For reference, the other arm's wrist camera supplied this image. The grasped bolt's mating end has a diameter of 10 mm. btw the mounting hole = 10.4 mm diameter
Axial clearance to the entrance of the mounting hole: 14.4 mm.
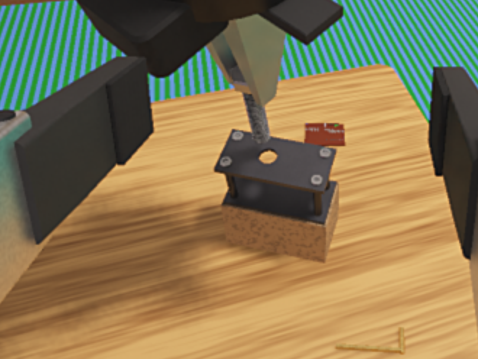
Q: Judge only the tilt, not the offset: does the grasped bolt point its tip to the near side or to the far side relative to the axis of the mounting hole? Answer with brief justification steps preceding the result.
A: If it were straight, the grasped bolt would be seen about 38° from end-on
It's seen about 35° from end-on
Its back end leans 38 - 35 = 3° to the near side, so its tip points to the far side
=> Far side
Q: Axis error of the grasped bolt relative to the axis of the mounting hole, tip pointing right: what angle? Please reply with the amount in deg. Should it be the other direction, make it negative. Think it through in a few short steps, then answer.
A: Tip at (261, 136)
30 mm back along its center line: (254, 104)
If it were straight, that would be at (256, 101)
The difference has a component of 2.0 px left
At about 1.96 px/mm, that's 2.0 / 1.96 = 1.0 mm
Its back end leans asin(1.0 / 30) = 2° that way, so its tip points right
=> 2
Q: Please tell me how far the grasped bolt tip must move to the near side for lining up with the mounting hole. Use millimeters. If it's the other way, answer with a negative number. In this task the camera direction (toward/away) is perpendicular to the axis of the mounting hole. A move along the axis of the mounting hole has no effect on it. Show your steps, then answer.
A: Tip at (261, 136), mounting hole at (268, 155)
Gap along the axis ≈ 14.4 mm
Pushed straight in, it lands at (264, 151)
Its miss has a component of 4.3 px to the far side
Scale that way ≈ 1.4 px/mm
Offset = 4.3 / 1.4 = 3.1 mm
=> 3.1
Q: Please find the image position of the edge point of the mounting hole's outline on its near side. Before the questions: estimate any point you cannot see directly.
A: (269, 162)
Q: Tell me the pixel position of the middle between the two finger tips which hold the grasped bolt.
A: (251, 90)
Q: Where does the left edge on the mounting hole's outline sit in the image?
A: (258, 157)
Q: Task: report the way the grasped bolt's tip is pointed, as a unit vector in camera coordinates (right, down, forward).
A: [-0.02, 0.61, 0.79]
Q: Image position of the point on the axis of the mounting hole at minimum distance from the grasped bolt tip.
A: (265, 140)
